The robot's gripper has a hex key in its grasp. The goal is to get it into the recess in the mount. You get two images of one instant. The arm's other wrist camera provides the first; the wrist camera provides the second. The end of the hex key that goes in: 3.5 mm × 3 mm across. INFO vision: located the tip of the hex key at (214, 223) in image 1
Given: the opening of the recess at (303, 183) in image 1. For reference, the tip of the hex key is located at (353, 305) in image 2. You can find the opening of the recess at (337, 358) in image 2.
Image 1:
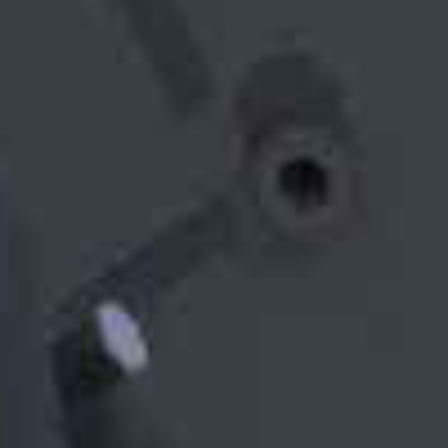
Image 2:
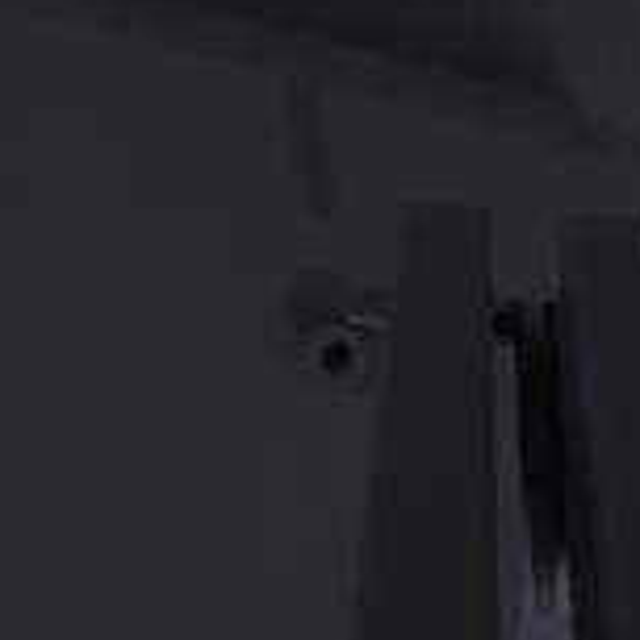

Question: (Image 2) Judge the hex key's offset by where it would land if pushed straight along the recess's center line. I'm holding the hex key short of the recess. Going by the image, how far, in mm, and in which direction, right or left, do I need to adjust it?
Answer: 3 mm, left
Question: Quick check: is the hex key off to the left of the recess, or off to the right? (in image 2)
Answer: It's off to the right.
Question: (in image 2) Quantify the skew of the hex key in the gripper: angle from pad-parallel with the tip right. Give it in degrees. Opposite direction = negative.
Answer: -18.1
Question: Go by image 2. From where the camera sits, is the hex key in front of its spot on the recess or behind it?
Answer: in front
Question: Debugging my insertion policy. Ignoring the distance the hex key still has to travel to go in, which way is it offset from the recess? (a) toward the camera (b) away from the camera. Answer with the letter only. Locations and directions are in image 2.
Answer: a
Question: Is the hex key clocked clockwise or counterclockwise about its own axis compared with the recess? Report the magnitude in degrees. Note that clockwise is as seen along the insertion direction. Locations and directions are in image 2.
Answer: counterclockwise, 11.9 degrees
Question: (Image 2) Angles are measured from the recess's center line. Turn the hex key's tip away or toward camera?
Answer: toward
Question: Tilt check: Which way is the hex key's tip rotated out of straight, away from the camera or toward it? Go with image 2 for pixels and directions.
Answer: The tip is rotated 14.7° away from the camera.
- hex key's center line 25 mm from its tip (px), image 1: (65, 329)
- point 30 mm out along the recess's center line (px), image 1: (321, 326)
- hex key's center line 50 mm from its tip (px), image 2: (516, 323)
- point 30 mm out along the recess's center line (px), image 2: (356, 484)
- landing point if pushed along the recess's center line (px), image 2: (352, 298)
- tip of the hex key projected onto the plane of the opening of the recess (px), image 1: (214, 214)
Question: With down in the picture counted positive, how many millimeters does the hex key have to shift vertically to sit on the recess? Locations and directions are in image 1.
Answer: -2 mm
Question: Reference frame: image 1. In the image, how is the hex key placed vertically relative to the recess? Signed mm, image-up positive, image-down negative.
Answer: -2 mm
